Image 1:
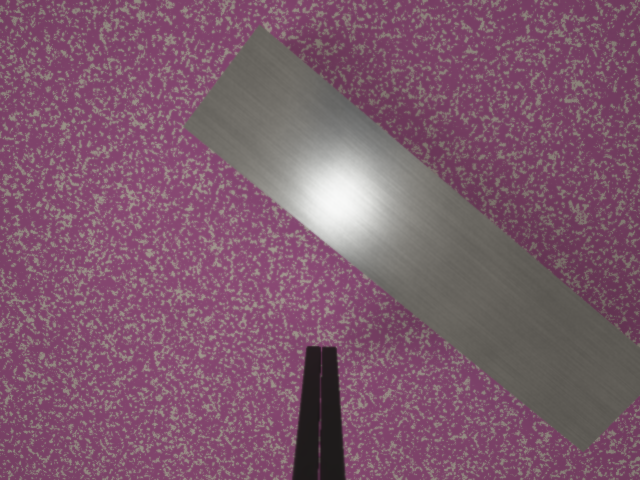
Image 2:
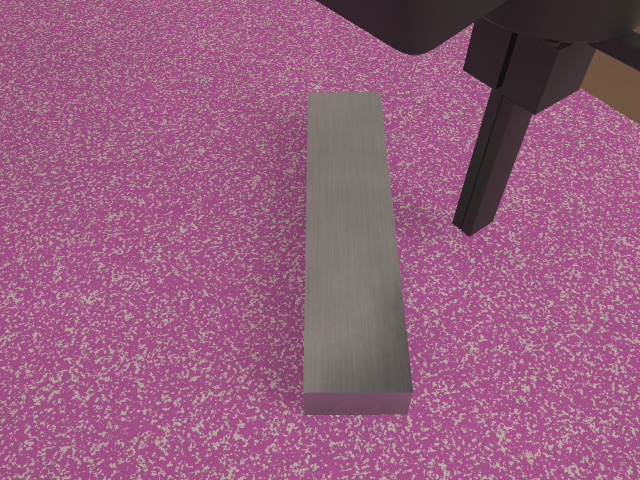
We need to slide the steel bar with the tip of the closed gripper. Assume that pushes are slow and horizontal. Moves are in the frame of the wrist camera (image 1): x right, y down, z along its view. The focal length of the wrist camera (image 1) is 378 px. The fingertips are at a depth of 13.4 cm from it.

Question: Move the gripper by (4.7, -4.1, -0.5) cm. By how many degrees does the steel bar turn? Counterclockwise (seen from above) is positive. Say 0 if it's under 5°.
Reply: 21
